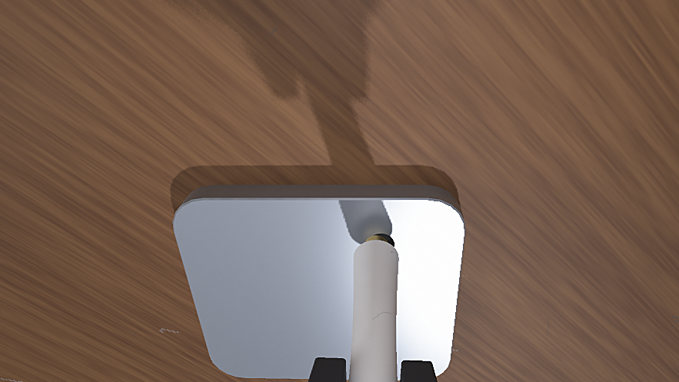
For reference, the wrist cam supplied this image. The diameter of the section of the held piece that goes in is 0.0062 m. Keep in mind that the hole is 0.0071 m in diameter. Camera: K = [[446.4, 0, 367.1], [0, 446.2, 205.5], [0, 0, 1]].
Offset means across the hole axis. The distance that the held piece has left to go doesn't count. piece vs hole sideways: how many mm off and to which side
1 mm, left

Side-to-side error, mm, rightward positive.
-1 mm
